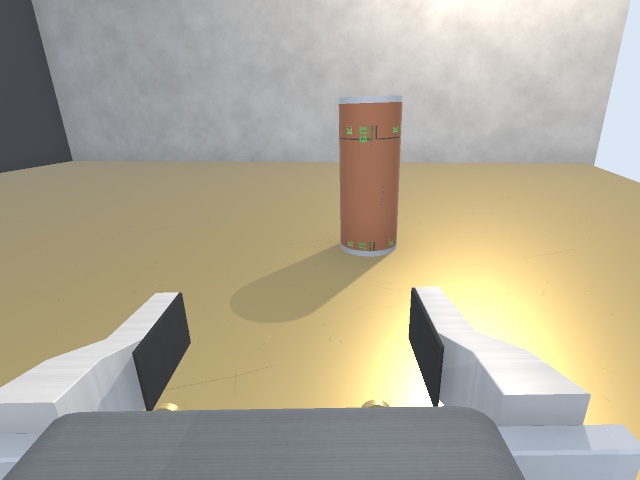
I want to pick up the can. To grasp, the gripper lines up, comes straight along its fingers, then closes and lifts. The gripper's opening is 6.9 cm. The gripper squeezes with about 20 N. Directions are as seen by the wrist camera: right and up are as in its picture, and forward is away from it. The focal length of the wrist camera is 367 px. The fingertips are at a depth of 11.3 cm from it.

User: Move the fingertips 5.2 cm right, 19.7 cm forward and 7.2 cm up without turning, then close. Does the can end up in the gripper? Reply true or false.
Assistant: false

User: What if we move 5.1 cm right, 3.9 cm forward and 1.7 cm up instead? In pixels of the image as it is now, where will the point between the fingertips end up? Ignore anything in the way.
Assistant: (426, 255)

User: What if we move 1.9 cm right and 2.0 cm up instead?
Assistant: (358, 250)

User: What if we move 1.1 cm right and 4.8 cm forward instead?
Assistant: (328, 293)
